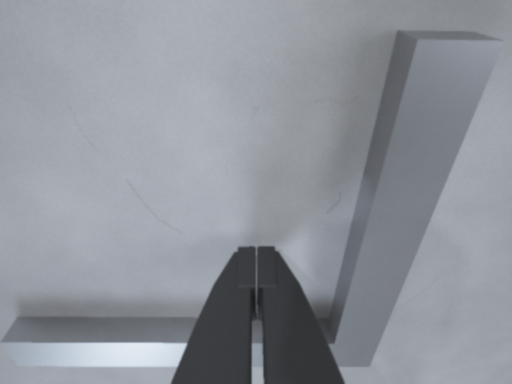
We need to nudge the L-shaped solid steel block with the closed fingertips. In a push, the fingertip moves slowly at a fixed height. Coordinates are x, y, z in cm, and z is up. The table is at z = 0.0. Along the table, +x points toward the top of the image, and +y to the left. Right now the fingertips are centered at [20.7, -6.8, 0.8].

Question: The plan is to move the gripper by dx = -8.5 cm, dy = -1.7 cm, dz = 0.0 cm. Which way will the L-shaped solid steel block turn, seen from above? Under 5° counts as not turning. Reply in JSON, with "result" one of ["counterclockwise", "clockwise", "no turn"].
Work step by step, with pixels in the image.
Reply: The push goes from [256, 263] to [289, 378].
In the image, it goes mostly down.
The center of mass is at [262, 301].
The push's line passes through the center of mass.
Pushing down, through the center of mass, slides it with almost no turn.
Answer: {"result": "no turn"}
